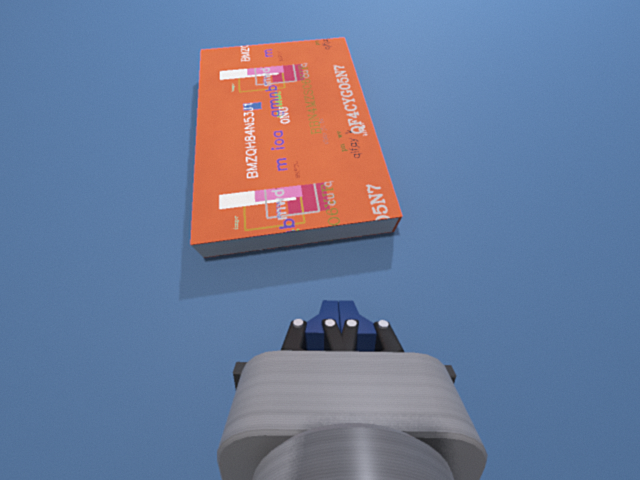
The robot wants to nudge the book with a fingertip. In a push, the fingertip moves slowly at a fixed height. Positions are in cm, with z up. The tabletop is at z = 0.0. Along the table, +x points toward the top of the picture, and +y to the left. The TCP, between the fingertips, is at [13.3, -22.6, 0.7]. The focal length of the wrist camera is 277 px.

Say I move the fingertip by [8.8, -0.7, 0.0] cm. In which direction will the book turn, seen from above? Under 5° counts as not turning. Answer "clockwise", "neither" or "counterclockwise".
counterclockwise
